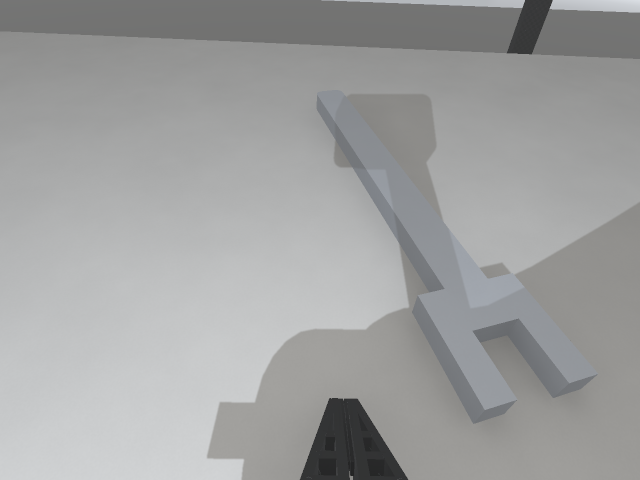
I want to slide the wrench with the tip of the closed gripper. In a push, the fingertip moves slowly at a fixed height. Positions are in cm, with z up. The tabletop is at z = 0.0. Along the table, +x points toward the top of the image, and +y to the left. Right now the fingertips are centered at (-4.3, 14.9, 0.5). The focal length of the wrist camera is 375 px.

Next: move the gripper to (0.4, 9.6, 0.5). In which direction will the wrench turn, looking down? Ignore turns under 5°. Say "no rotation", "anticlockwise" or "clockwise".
anticlockwise

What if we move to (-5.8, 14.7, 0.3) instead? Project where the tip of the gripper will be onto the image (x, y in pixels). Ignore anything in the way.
(349, 453)

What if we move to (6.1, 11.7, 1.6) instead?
(397, 195)

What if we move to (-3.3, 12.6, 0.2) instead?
(401, 378)
